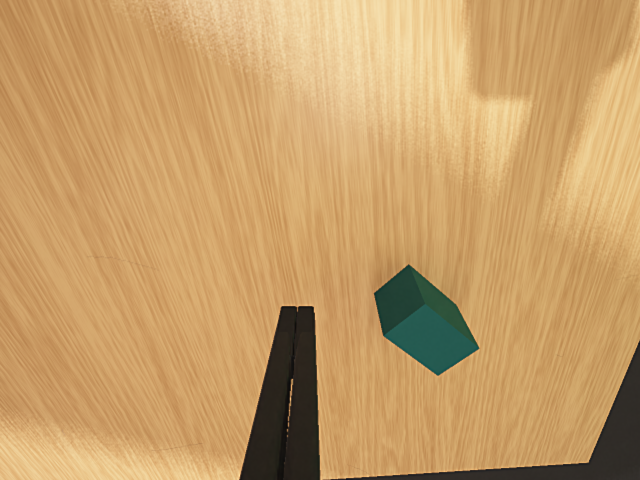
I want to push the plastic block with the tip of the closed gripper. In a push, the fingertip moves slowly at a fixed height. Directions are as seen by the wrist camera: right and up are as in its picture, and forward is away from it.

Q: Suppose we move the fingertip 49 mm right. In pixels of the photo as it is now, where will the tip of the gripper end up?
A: [410, 317]

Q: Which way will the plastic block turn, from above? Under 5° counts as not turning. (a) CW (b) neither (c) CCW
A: a

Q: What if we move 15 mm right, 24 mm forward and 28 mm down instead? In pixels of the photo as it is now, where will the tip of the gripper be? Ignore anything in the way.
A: [329, 363]
